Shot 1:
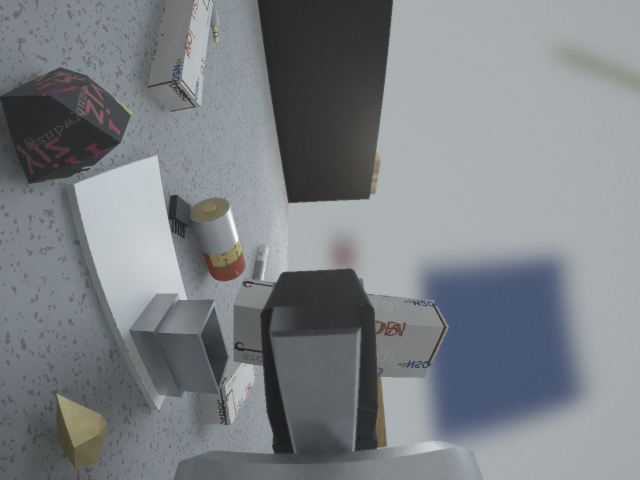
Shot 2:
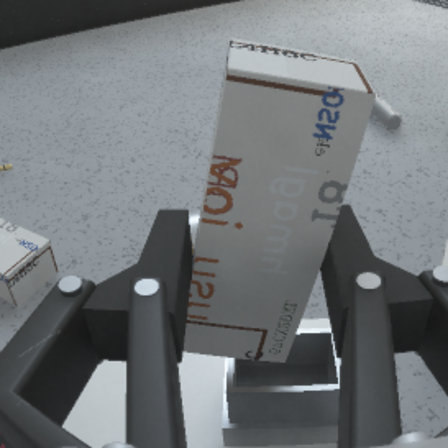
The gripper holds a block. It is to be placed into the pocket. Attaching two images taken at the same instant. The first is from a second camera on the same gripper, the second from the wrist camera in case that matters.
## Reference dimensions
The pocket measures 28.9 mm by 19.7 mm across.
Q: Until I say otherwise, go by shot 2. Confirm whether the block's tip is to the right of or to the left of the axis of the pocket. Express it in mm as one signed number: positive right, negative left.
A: -14.2

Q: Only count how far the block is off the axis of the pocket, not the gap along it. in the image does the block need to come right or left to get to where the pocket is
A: right

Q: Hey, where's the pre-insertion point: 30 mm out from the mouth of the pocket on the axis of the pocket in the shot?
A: [287, 286]

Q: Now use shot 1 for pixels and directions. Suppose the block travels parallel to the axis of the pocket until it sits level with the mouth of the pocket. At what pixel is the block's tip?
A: [208, 320]

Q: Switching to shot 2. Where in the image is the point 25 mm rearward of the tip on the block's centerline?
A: [249, 267]

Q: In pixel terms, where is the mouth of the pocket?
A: [284, 359]

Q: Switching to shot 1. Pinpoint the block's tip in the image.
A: [238, 320]

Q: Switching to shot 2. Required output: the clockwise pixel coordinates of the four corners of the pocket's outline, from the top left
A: [234, 334], [330, 332], [338, 383], [232, 386]

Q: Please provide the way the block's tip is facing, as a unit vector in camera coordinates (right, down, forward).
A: [-0.18, 0.90, 0.39]

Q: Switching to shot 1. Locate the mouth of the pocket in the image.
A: [215, 347]

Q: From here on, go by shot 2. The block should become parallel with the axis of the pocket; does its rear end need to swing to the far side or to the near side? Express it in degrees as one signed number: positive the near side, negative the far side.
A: 0

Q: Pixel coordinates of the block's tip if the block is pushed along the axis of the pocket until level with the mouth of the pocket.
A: [234, 359]

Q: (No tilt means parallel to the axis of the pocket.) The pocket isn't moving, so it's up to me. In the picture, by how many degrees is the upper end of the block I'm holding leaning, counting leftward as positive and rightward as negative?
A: -12°

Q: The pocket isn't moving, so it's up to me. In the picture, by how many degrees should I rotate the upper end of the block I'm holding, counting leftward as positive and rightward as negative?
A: 12°

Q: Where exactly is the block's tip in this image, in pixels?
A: [233, 332]

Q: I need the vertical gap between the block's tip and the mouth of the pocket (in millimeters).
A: 12.4 mm

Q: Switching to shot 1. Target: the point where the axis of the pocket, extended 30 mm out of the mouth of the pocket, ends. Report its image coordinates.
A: [287, 347]

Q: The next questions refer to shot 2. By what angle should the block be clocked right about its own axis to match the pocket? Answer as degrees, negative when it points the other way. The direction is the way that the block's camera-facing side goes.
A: -1
